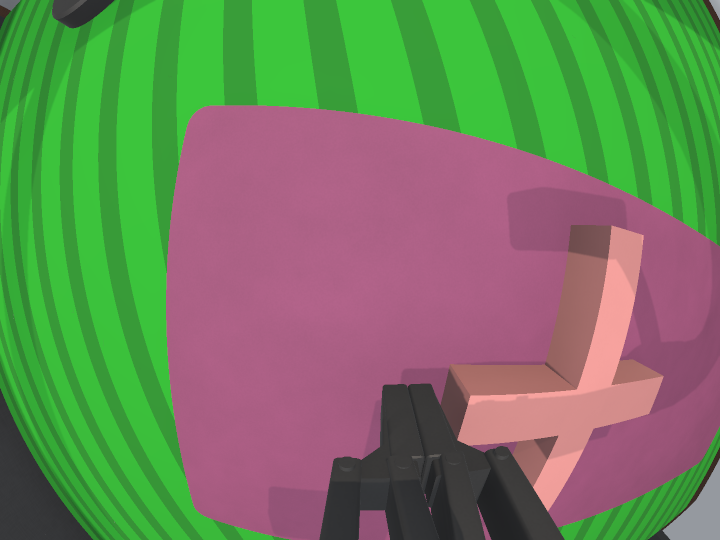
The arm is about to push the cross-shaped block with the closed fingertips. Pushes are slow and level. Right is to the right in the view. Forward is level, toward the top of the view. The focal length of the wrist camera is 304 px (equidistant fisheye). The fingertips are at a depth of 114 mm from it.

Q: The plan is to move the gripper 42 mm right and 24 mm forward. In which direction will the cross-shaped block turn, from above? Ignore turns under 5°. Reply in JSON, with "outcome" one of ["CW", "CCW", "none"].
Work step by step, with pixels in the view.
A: The push goes from [405, 403] to [508, 344].
In the view, it goes mostly right.
The center of mass is at [570, 396].
The push's line passes above the center of mass.
Pushing right, above the center of mass, turns it clockwise.
Answer: {"outcome": "CW"}
